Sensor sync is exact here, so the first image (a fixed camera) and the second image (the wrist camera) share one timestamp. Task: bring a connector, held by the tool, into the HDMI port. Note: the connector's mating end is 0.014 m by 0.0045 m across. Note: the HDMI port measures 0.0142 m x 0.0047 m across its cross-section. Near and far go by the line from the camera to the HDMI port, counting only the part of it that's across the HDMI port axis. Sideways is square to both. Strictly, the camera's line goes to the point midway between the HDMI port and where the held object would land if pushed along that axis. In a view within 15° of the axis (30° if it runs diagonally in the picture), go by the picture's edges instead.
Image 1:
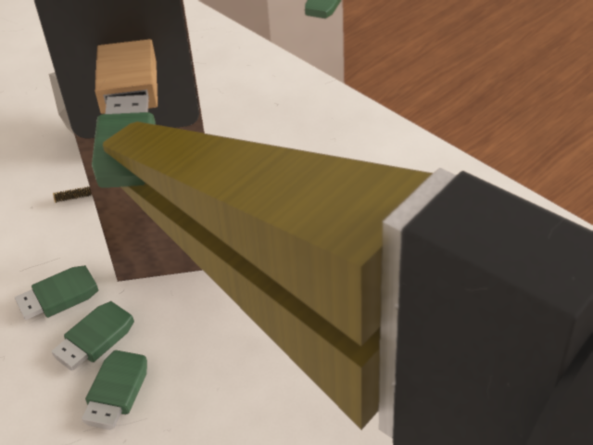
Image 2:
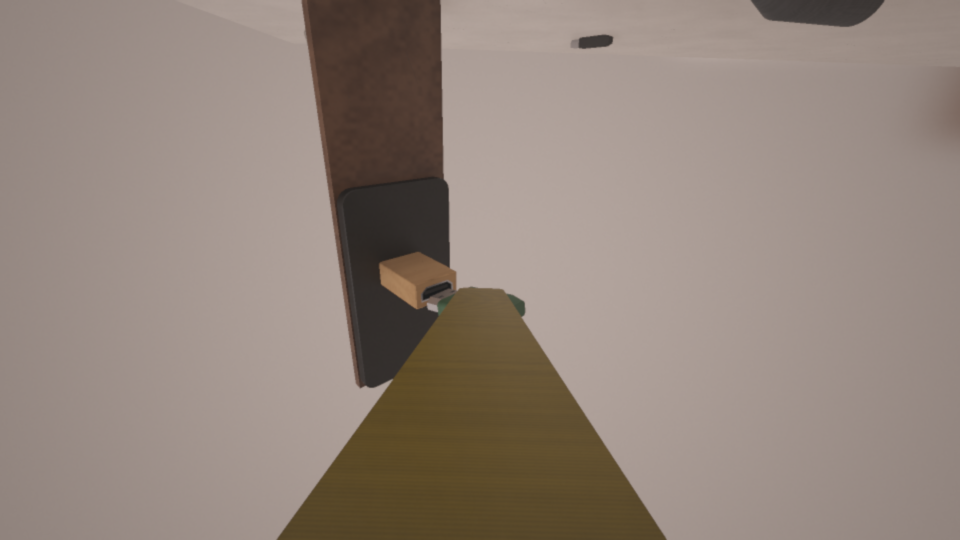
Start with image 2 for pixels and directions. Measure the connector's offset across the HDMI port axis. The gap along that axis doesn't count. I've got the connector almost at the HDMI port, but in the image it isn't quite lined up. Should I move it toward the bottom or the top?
top
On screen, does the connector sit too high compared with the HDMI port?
No
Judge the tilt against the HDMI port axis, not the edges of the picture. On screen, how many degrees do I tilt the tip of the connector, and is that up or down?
12°, up
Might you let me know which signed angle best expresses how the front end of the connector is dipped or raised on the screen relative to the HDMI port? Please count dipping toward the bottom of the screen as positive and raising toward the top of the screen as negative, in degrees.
+12°
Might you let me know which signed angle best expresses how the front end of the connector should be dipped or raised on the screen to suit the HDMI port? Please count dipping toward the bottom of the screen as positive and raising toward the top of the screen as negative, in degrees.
-12°
